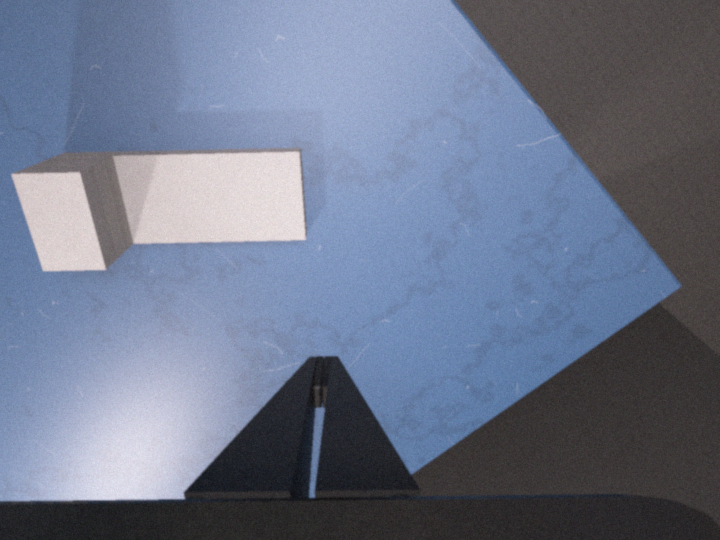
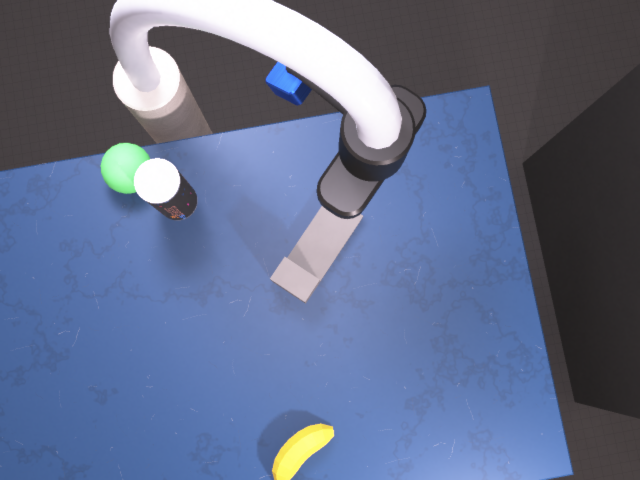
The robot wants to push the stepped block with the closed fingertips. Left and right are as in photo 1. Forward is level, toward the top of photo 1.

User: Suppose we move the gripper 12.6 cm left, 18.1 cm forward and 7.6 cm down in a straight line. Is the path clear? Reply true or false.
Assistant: false
